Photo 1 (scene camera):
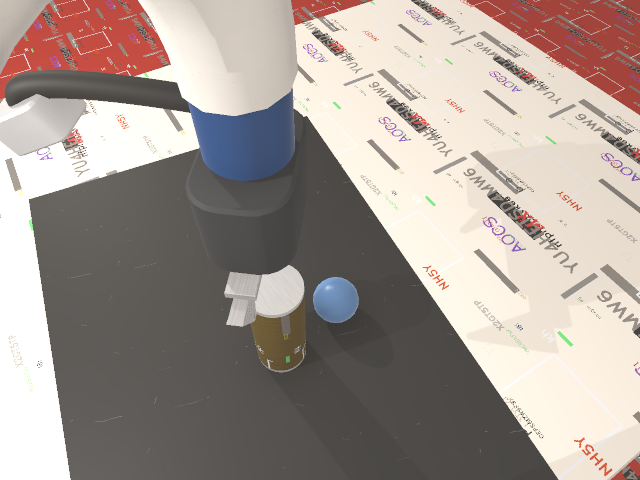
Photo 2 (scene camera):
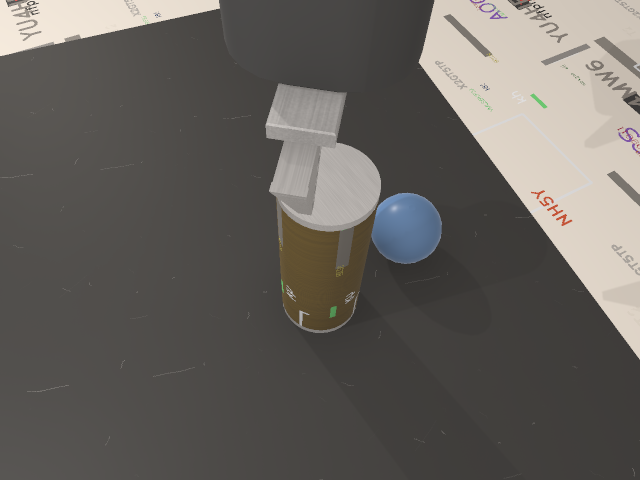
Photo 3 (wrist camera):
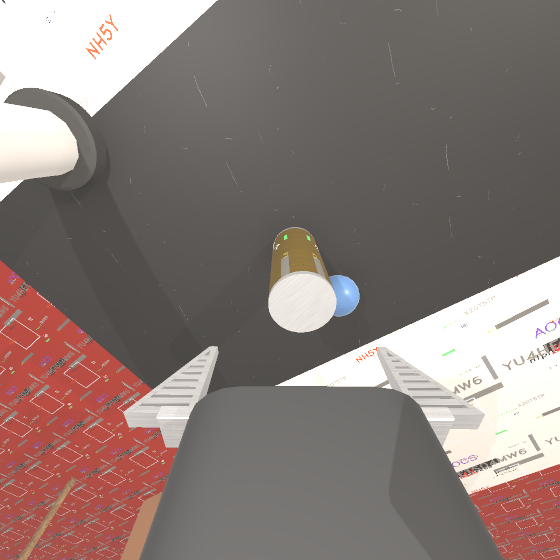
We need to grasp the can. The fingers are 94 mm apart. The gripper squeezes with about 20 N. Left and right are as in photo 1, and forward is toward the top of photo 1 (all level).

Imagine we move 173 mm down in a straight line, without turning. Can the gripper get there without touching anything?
No.
